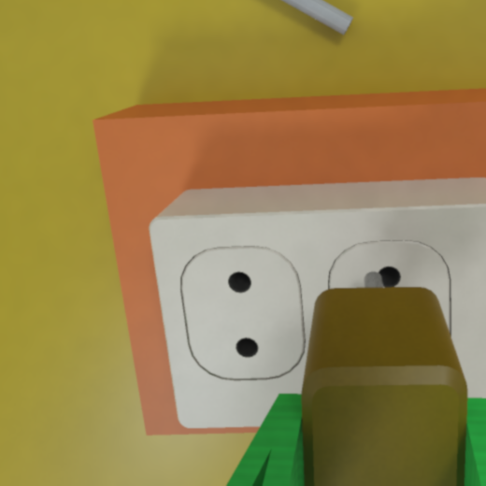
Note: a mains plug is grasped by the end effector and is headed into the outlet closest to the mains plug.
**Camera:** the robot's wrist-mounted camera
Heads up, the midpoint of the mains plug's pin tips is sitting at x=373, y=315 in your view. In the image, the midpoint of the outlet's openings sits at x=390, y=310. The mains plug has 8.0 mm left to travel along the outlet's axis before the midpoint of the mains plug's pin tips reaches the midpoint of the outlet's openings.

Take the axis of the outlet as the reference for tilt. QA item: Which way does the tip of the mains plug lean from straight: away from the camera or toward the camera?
The tip leans 2° away from the camera.
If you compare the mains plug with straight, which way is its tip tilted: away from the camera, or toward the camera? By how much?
Away from the camera, 2 degrees
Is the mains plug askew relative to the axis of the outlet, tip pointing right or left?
Left
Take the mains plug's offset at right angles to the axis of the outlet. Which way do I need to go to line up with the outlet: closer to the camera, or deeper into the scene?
Deeper into the scene.
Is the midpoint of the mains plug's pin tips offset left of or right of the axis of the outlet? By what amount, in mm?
4.3 mm left
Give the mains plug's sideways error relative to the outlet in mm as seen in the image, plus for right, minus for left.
-4.3 mm
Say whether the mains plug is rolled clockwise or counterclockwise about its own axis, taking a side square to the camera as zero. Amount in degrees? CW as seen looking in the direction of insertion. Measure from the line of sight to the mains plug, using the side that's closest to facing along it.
4° clockwise
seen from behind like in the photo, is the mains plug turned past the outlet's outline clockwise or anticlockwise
clockwise
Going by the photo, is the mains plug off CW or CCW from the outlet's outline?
It's off 2° CW.
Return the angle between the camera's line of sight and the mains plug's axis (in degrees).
32
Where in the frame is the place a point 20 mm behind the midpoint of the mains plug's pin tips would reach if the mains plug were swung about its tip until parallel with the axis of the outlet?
x=374, y=376
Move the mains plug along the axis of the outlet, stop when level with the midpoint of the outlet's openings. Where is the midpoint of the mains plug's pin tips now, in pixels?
x=372, y=297
